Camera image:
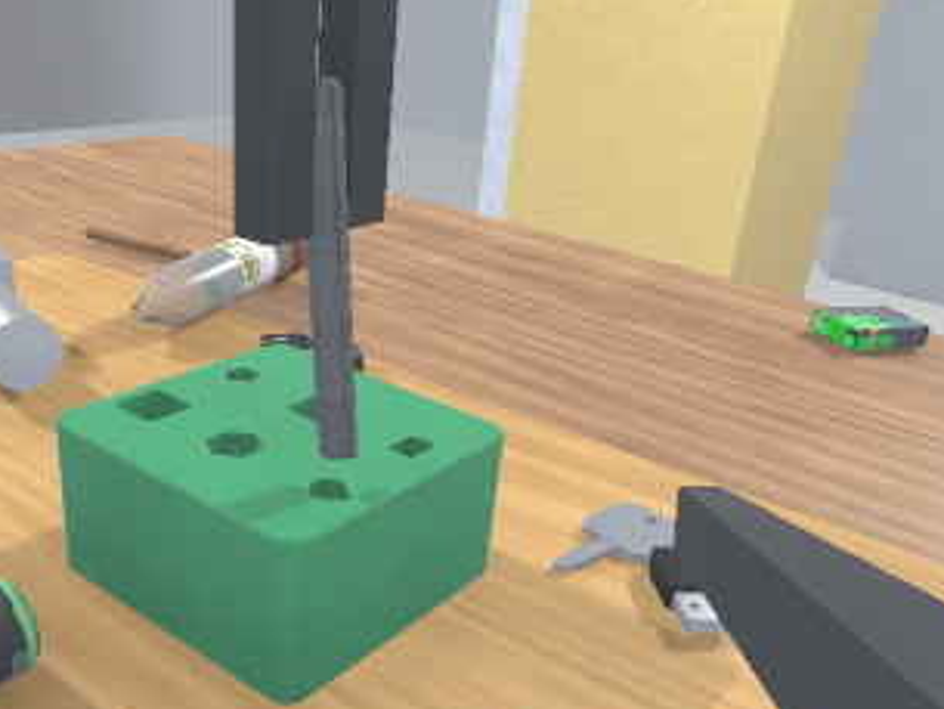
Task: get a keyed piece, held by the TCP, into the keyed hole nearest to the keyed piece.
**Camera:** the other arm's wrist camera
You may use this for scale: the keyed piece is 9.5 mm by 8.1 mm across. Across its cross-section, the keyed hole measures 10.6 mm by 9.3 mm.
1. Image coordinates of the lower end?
(337, 451)

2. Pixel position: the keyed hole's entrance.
(328, 488)

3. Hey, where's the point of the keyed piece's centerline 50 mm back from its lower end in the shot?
(325, 238)

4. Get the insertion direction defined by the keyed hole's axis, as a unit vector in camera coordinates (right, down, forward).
[-0.07, 0.89, 0.45]

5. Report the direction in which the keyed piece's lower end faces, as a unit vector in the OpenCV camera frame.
[0.02, 0.85, 0.53]

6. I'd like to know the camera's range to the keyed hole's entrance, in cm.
22.3 cm

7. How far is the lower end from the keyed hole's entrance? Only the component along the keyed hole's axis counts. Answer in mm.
7.0 mm

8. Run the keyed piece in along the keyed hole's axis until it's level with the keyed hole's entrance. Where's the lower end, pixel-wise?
(335, 479)

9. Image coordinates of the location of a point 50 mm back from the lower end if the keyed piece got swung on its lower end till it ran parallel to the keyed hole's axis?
(347, 232)

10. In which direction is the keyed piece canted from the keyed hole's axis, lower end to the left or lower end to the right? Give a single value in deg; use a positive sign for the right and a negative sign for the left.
5

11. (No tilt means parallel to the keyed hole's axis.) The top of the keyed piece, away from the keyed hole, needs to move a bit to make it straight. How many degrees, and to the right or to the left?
5° to the right

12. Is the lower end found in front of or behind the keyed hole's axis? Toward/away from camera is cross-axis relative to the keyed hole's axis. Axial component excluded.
behind

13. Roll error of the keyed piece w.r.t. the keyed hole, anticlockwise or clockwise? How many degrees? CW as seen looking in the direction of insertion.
Unclear from this view: somewhere between 17° clockwise and 17° anticlockwise. I'd look again from closer, or from another side.

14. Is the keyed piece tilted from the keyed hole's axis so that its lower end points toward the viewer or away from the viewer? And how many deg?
away, 5°

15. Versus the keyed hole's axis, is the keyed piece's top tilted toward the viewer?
yes

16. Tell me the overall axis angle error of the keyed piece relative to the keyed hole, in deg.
7°
